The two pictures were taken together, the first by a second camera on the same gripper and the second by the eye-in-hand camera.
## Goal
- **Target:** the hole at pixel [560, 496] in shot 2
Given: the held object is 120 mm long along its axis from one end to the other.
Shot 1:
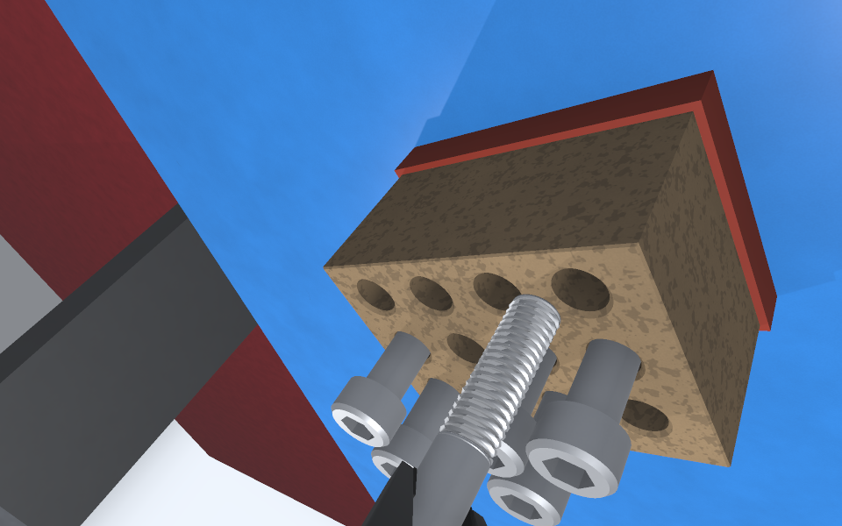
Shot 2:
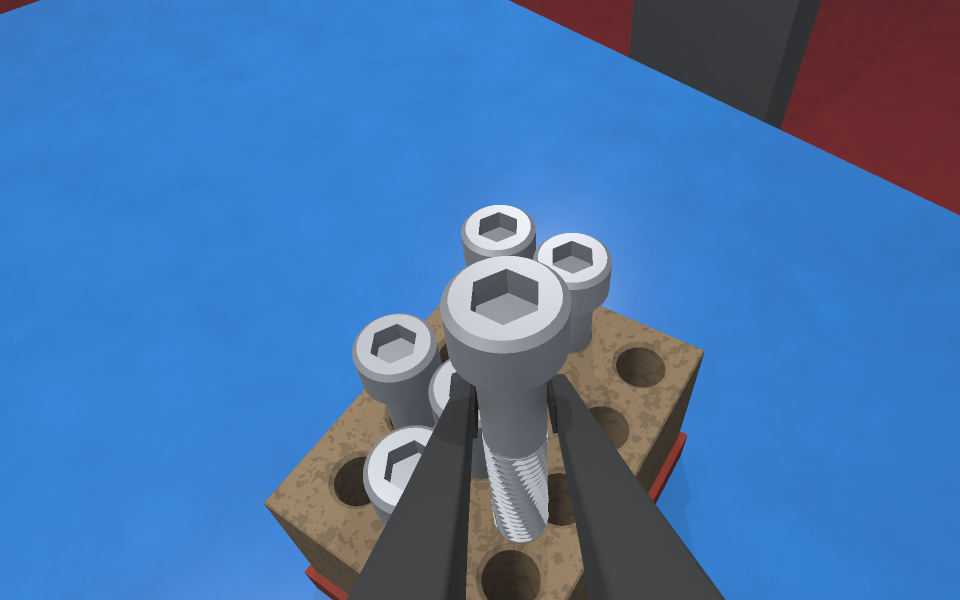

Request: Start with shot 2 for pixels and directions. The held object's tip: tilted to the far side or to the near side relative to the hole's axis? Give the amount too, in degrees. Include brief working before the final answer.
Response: If it were straight, the held object would be seen about 22° from end-on
It's seen about 24° from end-on
Its back end leans 24 - 22 = 2° to the far side, so its tip points to the near side
Answer: near side, 2°
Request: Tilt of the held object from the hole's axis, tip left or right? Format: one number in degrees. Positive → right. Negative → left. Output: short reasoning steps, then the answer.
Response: Tip at [521, 518]
50 mm back along its center line: [516, 448]
If it were straight, that would be at [516, 454]
The difference has a component of 0.9 px left
At about 3.24 px/mm, that's 0.9 / 3.24 = 0.3 mm
Its back end leans asin(0.3 / 50) = 0° that way
Answer: 0
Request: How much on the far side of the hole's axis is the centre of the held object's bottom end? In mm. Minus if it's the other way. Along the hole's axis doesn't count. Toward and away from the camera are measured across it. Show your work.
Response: Shot 2: tip at [521, 518], hole at [560, 496]
Shot 1: tip at [536, 311], hole at [495, 295]
Let g be the gap along the axis, d the offset away from shot 2's camera, and s the offset to the right in shot 2
s ≈ -14.5 mm
In shot 2 it looks -8.7 mm out along the axis: 0.41 g + 0.91 d + 0.06 s = -8.7
In shot 1 it looks -2.7 mm out along the axis: 0.81 g + 0.57 d - 0.13 s = -2.7
Solving: g = 0.6 mm, d = -8.9 mm
Answer: -8.9
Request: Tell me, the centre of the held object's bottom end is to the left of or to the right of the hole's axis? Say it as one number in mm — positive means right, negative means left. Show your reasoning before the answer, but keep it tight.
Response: Tip at [521, 518], hole at [560, 496]
Gap along the axis ≈ 0.5 mm
Pushed straight in, it lands at [521, 518]
Its miss has a component of 39.4 px left
Scale that way ≈ 2.72 px/mm
Offset = 39.4 / 2.72 = 14.5 mm
Answer: -14.5
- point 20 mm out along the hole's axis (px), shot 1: [473, 333]
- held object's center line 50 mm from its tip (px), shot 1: [478, 422]
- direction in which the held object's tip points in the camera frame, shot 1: [0.49, -0.69, 0.54]
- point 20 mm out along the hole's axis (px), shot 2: [561, 472]
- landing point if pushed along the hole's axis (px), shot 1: [537, 310]
